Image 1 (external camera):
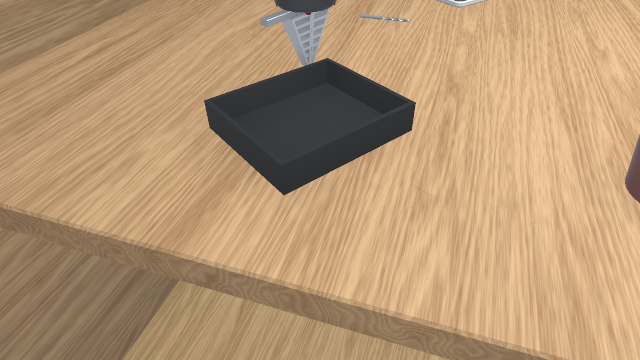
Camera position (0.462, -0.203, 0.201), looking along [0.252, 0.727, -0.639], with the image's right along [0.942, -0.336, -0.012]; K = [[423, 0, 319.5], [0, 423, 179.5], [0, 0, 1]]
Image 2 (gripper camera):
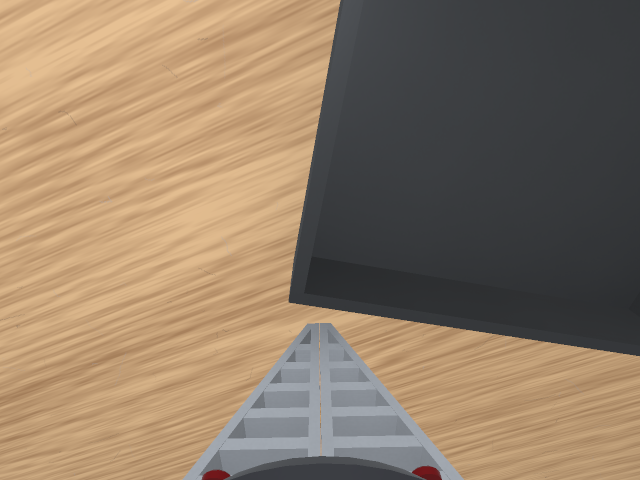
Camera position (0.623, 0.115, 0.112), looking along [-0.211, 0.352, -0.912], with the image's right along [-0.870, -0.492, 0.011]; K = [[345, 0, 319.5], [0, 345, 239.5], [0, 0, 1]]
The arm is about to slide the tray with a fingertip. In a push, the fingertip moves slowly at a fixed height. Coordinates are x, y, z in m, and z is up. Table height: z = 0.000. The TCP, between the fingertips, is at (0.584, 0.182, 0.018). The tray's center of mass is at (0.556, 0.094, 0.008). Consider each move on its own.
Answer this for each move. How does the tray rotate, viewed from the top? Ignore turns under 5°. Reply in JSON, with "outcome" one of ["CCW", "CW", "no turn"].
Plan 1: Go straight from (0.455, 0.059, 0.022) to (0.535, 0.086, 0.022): {"outcome": "no turn"}
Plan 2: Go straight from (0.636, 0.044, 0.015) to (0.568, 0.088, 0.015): {"outcome": "CCW"}
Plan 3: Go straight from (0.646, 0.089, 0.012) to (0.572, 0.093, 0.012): {"outcome": "no turn"}
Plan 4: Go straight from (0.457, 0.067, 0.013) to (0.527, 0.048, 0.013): {"outcome": "CCW"}
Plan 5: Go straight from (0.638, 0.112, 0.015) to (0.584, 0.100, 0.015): {"outcome": "no turn"}
